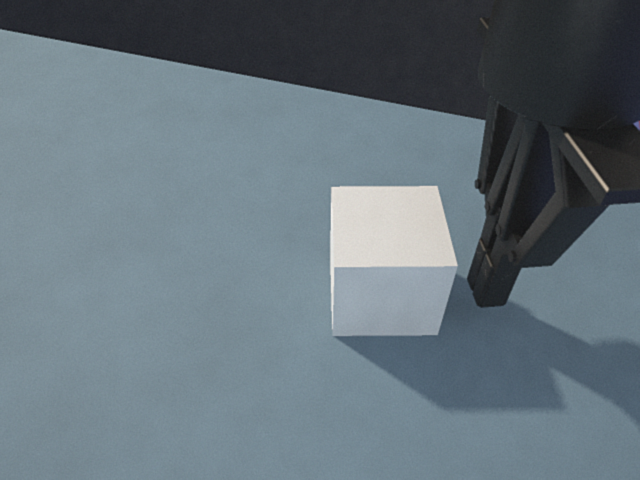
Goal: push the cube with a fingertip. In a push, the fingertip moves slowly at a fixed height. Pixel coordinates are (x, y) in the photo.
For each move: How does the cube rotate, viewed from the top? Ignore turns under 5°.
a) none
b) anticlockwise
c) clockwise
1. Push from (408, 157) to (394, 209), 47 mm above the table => a
